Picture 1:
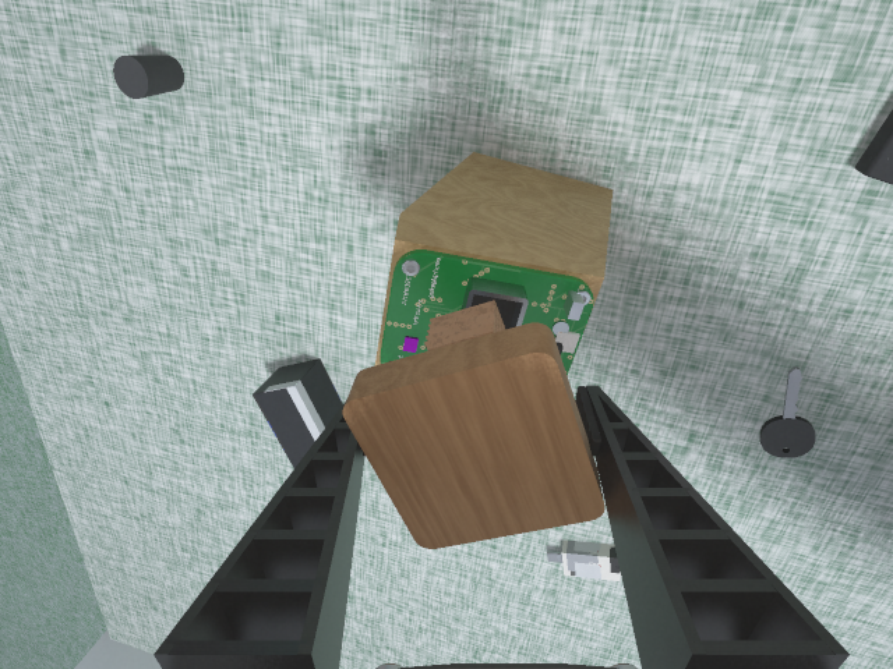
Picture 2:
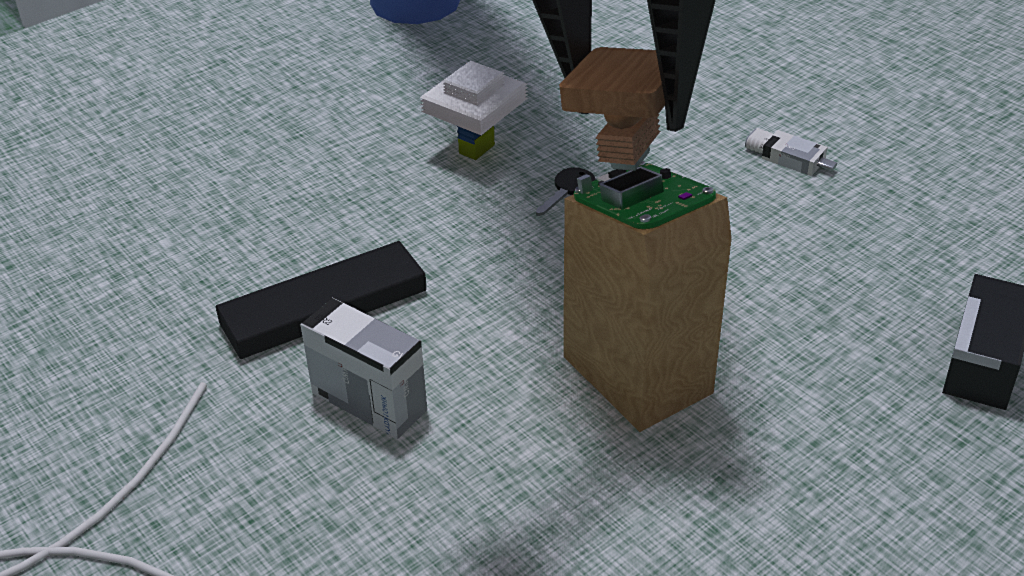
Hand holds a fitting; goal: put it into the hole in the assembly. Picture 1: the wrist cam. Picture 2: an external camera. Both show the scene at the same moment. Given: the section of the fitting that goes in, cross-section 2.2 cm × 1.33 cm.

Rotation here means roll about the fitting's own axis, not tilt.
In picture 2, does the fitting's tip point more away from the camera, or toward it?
away

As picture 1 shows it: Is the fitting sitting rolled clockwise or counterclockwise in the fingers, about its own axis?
counterclockwise

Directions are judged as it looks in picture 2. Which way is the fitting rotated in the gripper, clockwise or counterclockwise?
counterclockwise

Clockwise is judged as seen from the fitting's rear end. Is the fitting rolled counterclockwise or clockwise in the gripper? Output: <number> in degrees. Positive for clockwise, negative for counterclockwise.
-21

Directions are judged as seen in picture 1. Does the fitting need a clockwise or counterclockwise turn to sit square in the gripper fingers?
clockwise
